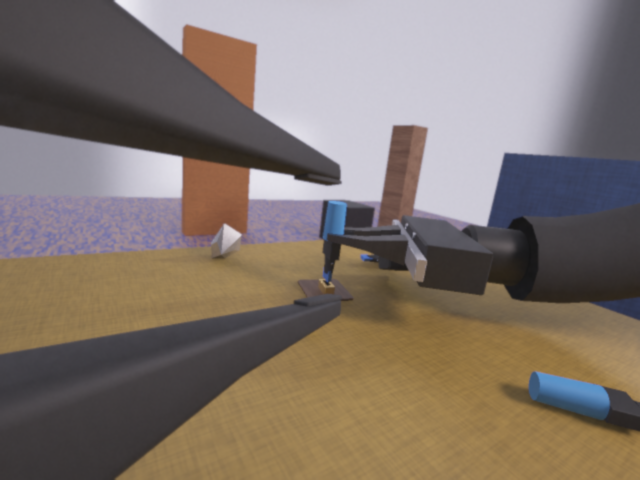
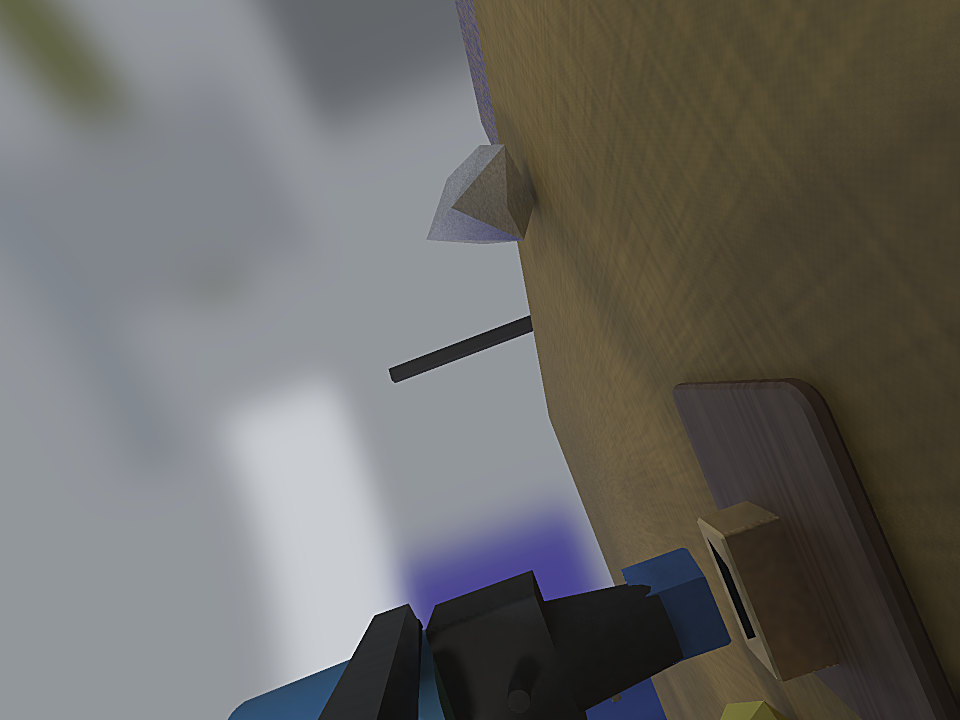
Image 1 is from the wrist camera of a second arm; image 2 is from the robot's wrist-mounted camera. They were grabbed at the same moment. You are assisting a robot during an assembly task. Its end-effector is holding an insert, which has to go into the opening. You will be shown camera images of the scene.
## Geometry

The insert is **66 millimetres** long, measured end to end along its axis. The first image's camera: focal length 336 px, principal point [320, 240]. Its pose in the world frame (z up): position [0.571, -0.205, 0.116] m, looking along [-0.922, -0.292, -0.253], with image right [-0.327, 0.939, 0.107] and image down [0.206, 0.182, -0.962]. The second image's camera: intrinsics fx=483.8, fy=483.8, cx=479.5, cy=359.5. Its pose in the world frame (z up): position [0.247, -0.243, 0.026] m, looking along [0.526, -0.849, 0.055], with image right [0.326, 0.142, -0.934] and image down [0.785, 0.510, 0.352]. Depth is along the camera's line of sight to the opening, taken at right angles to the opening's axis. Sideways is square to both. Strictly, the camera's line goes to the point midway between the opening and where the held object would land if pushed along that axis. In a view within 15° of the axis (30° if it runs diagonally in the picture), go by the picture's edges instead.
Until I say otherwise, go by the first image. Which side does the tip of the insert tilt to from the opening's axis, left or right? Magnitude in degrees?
Left, 1 degree
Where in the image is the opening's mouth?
[326, 282]
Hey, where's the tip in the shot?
[327, 279]
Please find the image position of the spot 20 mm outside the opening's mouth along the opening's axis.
[329, 260]
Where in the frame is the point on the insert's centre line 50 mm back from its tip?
[334, 222]
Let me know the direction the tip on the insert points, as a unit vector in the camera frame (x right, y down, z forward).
[-0.12, 0.96, 0.26]
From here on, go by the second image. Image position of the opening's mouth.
[734, 594]
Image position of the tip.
[712, 602]
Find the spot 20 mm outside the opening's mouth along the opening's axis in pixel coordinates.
[588, 644]
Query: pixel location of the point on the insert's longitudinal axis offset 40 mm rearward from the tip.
[426, 702]
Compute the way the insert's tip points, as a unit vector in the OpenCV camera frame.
[0.93, -0.36, -0.05]
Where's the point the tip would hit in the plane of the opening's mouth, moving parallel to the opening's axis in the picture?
[734, 594]
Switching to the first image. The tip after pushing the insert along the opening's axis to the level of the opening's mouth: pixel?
[326, 282]
